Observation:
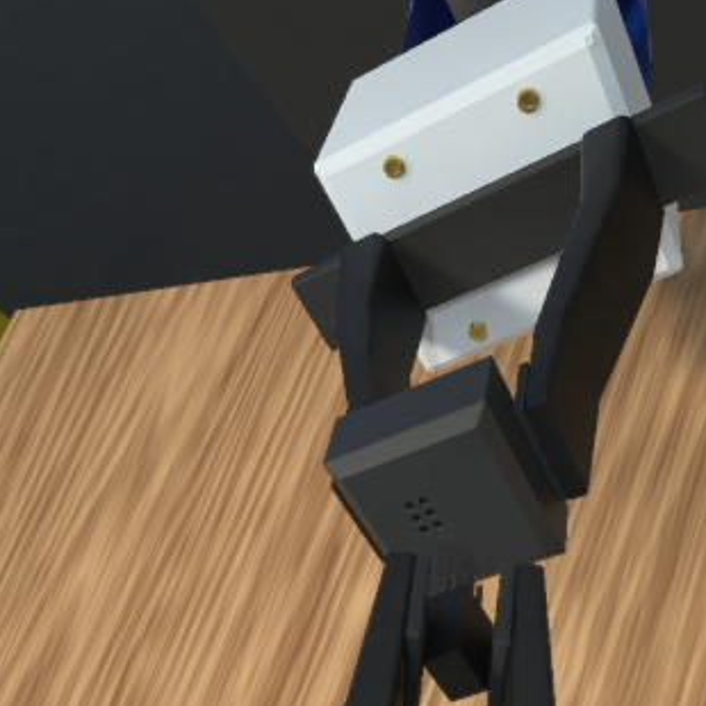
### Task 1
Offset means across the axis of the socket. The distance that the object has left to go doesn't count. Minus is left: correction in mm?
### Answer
-7.9 mm
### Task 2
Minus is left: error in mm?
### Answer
7.9 mm
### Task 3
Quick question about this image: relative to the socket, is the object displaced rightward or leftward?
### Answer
It's displaced rightward.
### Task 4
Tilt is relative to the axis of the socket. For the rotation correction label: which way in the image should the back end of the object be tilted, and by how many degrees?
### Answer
Left, 2°
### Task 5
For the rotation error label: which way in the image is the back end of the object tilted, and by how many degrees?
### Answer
Right, 2°
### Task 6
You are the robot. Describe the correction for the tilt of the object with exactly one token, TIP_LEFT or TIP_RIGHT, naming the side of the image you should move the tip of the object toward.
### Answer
TIP_RIGHT
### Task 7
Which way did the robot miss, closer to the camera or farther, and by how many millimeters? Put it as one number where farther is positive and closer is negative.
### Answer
-6.4 mm
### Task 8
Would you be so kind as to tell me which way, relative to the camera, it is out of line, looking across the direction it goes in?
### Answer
Toward the camera
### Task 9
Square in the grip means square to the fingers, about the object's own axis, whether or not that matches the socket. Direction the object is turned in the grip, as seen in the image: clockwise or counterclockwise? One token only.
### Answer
counterclockwise
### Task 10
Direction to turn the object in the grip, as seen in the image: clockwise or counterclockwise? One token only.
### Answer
clockwise
